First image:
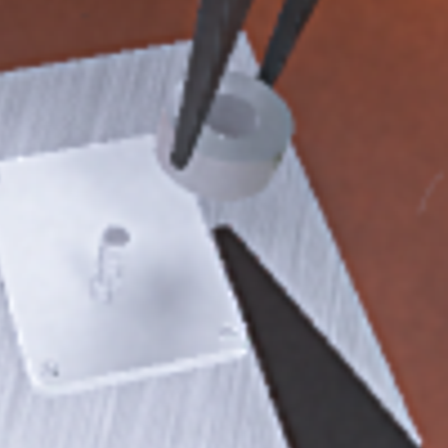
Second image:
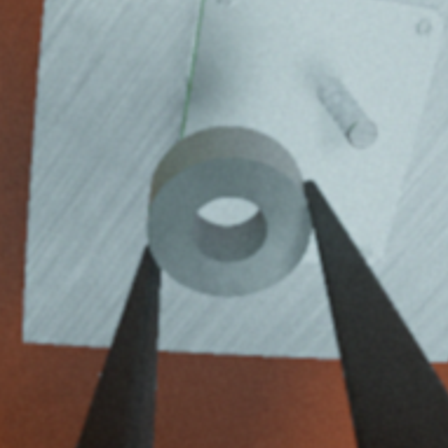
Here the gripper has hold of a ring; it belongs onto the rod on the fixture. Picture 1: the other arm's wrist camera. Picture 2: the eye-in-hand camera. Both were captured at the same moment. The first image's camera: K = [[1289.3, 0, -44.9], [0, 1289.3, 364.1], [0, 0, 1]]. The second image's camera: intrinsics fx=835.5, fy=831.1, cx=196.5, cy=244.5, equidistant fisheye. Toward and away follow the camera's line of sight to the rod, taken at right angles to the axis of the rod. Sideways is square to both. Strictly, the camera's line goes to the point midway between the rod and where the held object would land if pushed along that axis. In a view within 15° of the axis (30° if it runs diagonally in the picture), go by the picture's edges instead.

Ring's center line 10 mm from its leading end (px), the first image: [225, 126]
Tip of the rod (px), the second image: [363, 134]
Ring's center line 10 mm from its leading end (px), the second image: [228, 220]
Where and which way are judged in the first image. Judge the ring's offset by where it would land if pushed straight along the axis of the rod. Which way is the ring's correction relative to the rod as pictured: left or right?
Left
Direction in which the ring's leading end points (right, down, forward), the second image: [0.00, -0.55, 0.83]
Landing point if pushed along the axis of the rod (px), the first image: [208, 174]
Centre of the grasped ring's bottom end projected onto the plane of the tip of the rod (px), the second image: [221, 176]
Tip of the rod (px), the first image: [115, 235]
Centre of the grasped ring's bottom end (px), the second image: [227, 194]
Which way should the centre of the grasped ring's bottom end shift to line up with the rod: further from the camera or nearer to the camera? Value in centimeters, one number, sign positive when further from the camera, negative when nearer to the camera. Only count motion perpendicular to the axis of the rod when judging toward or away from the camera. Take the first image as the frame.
-2.57
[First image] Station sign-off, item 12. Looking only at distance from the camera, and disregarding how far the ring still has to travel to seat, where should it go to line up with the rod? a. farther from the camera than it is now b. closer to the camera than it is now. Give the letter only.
b
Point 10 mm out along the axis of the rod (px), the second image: [376, 153]
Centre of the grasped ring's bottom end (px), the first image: [215, 154]
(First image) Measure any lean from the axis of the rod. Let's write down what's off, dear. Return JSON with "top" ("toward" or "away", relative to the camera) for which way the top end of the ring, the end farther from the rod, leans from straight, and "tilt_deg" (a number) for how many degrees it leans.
{"top": "away", "tilt_deg": 7}
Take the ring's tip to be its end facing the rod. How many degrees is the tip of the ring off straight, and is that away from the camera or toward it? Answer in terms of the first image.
7°, toward the camera
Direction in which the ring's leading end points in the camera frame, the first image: [-0.09, 0.54, 0.83]
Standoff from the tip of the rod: 0.87 cm
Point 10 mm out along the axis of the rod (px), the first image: [120, 213]
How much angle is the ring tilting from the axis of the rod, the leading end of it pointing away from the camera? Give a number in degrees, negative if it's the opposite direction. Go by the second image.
0
